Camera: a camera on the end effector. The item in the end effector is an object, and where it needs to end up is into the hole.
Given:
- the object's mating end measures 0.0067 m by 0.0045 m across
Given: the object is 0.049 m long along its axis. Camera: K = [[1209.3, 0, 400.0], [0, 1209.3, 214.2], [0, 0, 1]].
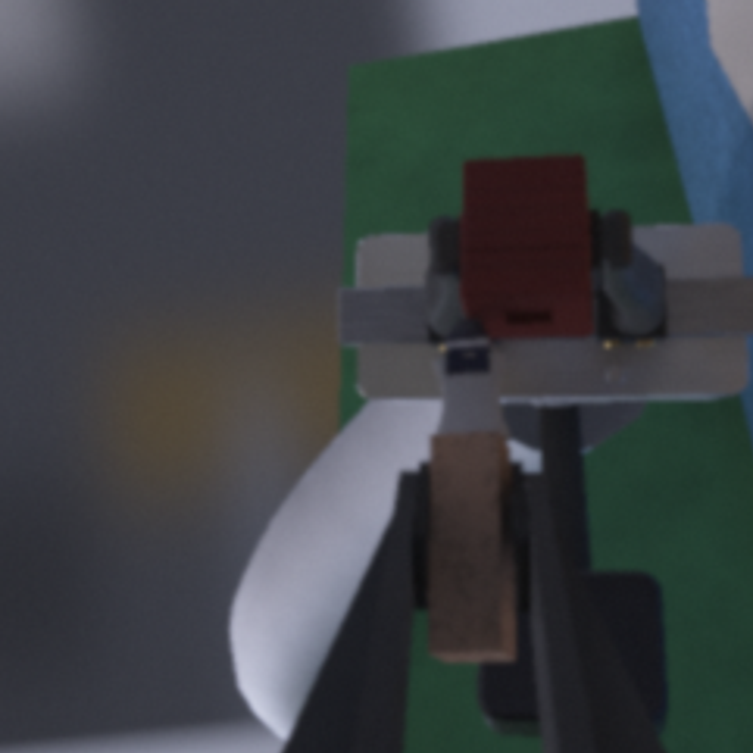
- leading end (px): [470, 321]
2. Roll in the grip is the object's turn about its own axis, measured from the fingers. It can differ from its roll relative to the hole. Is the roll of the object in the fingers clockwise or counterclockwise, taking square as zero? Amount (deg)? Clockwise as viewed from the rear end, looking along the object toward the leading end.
Unclear from this view: probably between 13 deg clockwise and 21 deg counterclockwise. I'd look again from closer, or from another side.
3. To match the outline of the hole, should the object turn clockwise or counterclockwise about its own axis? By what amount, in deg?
Can't tell exactly from this view: probably between 27 deg clockwise and 7 deg counterclockwise. I'd look again from closer, or from another side.
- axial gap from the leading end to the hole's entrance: 0 mm
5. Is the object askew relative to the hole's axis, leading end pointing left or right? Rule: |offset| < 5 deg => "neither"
neither
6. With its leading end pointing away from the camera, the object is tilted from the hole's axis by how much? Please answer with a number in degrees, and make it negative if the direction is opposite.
-2
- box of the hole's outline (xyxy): [502, 309, 553, 324]
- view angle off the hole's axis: 66 deg
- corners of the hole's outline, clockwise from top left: [502, 311], [551, 309], [553, 323], [505, 324]
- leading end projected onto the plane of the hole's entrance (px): [470, 319]
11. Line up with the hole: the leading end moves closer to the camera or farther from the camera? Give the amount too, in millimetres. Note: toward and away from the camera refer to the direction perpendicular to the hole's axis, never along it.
closer, 1 mm
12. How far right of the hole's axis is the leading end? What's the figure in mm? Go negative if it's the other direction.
-9
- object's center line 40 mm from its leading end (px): [472, 588]
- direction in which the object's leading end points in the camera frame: [0.02, -0.89, 0.46]
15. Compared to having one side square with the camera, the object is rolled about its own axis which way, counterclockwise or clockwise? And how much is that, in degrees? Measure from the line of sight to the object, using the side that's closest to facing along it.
Unclear from this view: somewhere between 3 deg clockwise and 31 deg counterclockwise. A closer look or another angle would help.
